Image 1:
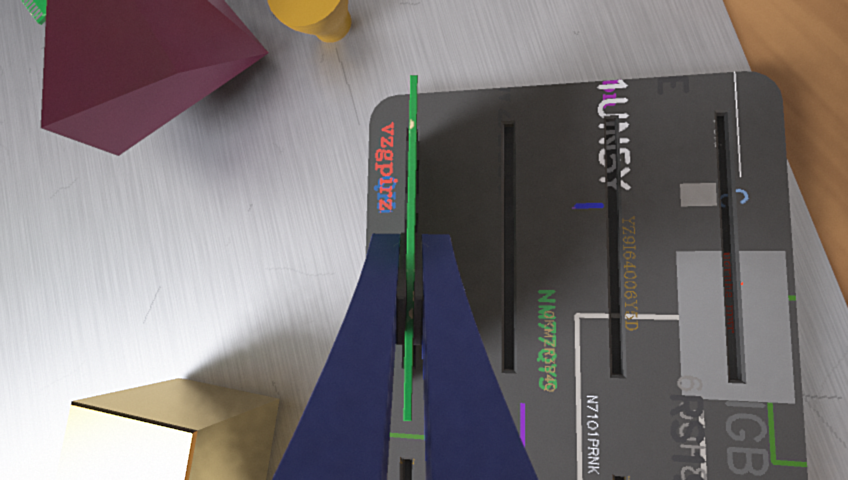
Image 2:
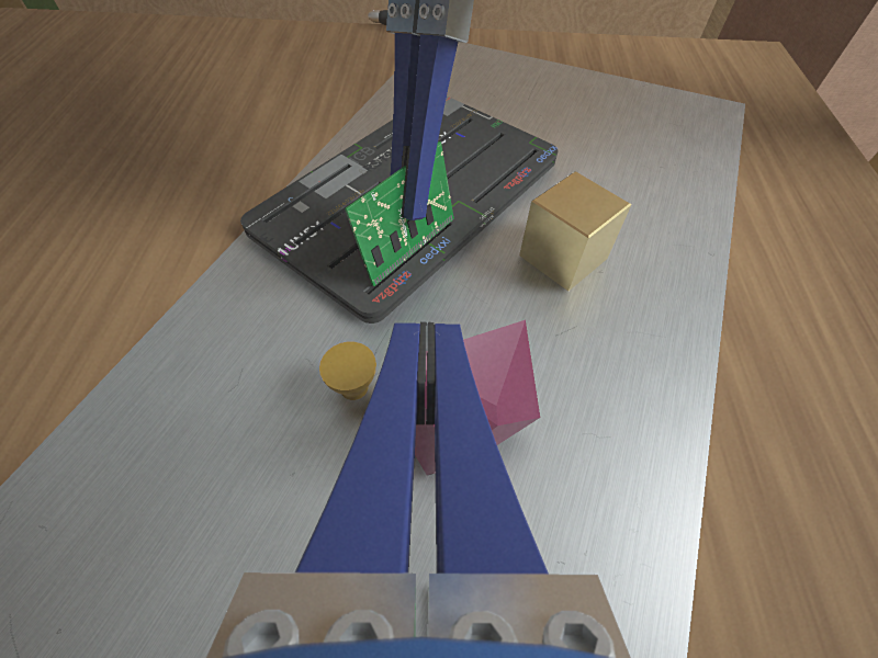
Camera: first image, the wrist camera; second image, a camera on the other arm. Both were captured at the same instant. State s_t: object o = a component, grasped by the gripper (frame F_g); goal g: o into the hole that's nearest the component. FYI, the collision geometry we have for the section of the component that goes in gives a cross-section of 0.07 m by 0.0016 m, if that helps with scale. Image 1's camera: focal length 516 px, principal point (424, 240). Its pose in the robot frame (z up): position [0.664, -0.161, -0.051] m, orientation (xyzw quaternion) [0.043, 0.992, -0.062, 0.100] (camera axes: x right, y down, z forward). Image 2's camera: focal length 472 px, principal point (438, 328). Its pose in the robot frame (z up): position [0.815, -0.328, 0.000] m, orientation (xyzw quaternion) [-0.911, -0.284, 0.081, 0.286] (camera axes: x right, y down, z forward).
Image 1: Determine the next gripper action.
Tilt the component's back end 13° left, pivoting on its leading end. Shift the component 5 mm up in the image. Then slide it straight in.
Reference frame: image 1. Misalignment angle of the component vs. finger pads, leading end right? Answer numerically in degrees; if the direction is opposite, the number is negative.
0
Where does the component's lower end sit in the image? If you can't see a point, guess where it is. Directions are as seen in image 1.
(410, 260)
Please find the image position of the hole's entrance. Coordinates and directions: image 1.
(410, 244)
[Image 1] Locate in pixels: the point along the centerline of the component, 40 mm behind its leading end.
(410, 245)
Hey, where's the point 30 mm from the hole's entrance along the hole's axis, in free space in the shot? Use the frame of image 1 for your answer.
(382, 230)
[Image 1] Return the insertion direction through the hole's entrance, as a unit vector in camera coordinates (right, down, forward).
[0.20, 0.12, 0.97]
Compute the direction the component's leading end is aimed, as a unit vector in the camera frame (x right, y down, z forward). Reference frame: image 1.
[-0.03, 0.12, 0.99]
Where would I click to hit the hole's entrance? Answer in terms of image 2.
(410, 255)
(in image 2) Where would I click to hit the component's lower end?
(415, 250)
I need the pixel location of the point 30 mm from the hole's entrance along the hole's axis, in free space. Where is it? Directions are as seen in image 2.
(408, 215)
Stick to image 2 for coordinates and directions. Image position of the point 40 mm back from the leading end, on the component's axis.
(399, 189)
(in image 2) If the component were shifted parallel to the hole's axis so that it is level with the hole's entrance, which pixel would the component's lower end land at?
(415, 251)
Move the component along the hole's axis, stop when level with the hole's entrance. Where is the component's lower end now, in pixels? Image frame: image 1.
(410, 260)
